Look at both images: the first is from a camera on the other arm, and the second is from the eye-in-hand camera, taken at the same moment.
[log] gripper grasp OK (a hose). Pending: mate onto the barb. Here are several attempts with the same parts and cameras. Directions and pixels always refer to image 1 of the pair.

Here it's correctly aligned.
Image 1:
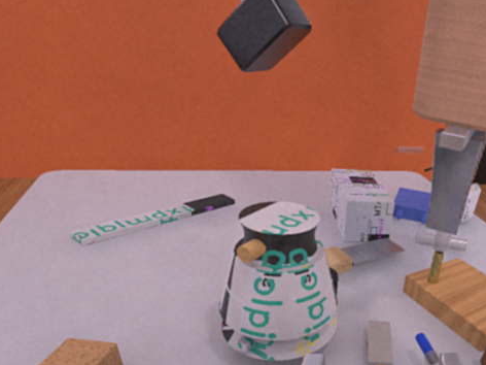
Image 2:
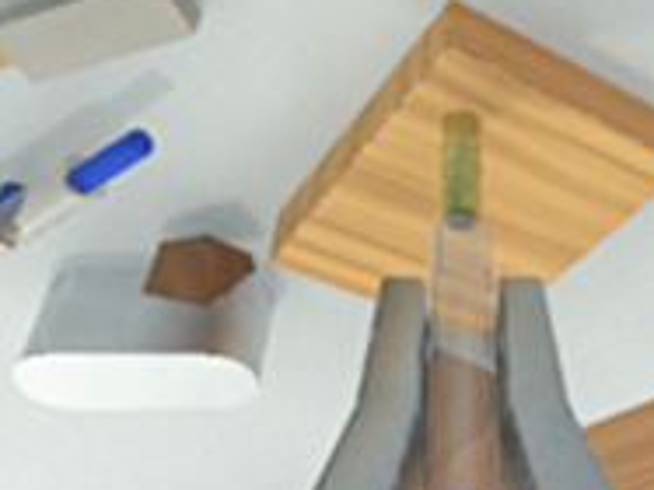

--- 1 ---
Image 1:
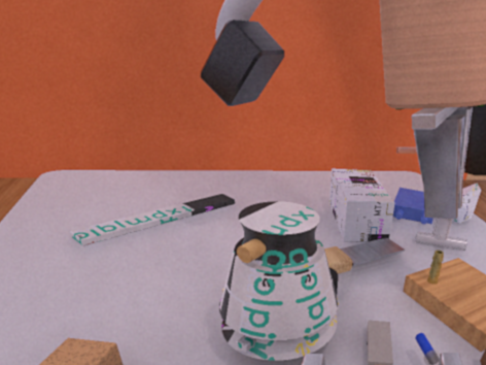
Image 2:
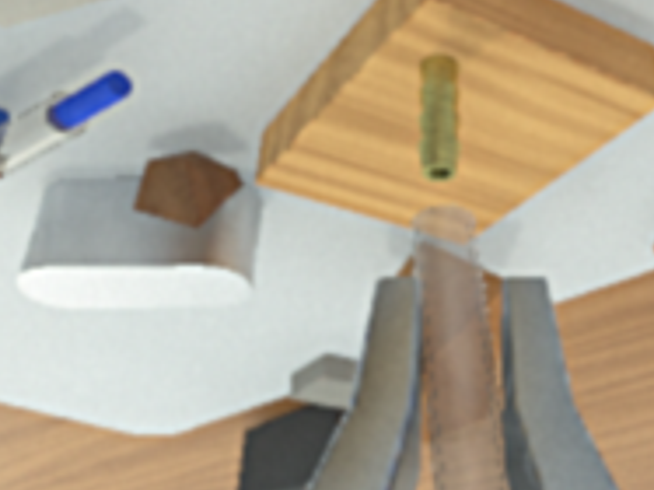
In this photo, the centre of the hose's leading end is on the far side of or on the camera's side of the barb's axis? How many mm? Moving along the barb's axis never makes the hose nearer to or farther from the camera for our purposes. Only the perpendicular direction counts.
1 mm to the far side
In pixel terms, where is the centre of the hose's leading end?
(439, 237)
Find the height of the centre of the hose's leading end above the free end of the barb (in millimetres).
9

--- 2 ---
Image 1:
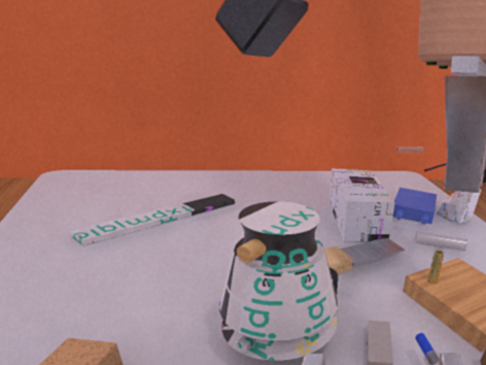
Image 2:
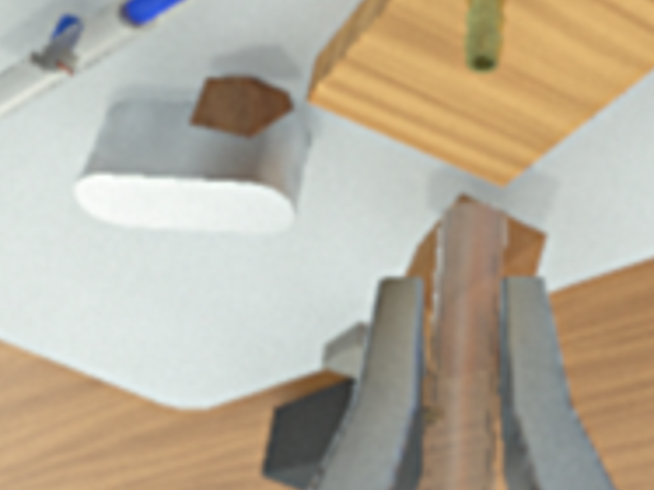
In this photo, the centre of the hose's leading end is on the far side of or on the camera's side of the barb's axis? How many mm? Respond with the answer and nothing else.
0 mm
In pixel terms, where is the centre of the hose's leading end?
(454, 212)
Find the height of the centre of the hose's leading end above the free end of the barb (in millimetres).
28

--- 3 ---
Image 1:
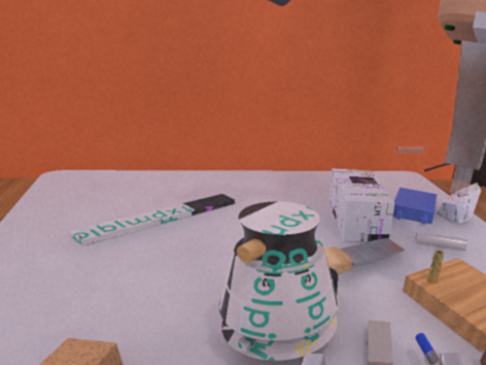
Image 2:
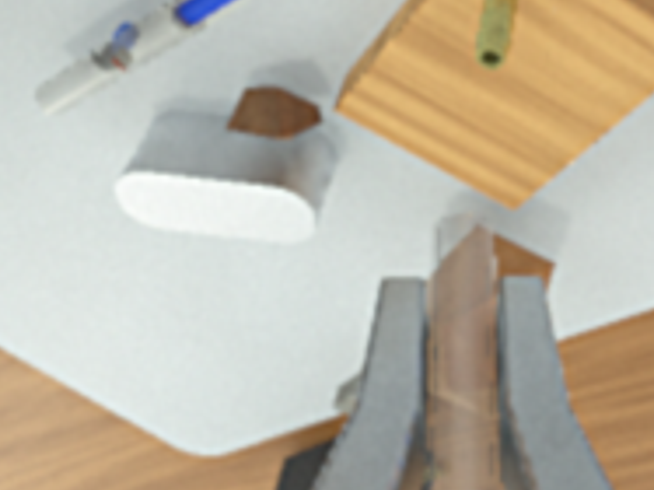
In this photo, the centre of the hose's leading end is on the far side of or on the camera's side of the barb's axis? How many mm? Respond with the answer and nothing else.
0 mm
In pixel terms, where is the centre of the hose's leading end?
(458, 193)
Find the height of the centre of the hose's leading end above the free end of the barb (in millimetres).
39

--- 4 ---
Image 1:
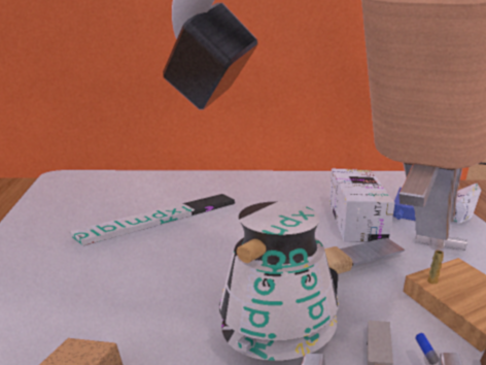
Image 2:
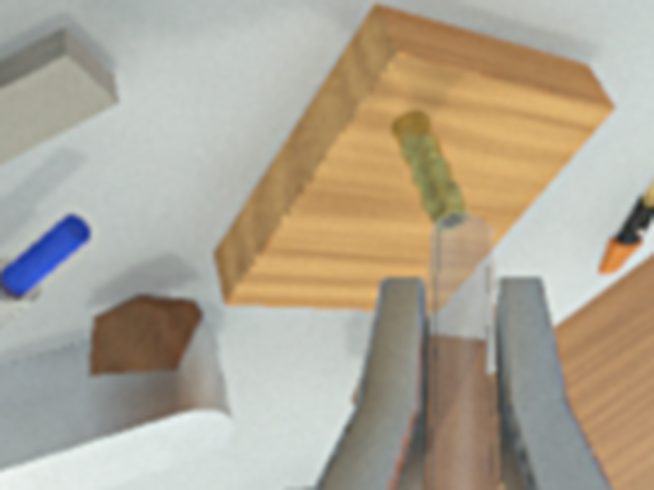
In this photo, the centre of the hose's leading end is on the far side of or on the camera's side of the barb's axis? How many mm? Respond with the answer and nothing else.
0 mm
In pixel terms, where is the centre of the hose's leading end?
(436, 244)
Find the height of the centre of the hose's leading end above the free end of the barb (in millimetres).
4

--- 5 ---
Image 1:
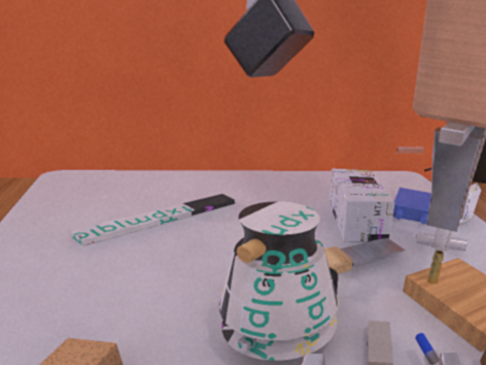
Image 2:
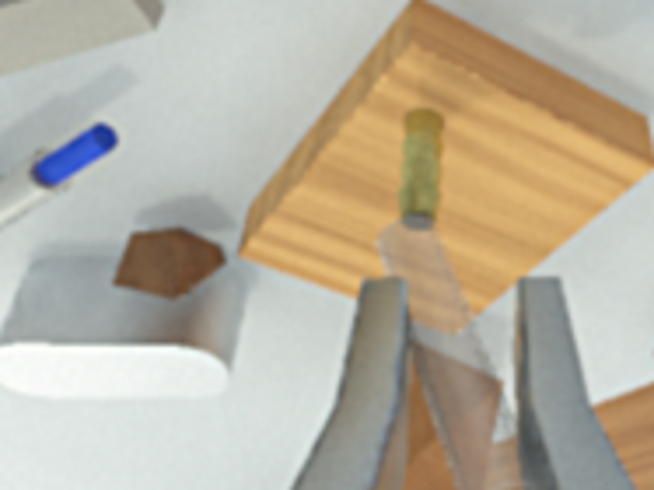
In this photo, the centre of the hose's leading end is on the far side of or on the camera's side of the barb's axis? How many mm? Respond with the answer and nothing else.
2 mm to the camera's side
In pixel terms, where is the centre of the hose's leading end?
(439, 248)
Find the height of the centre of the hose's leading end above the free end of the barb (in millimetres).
3
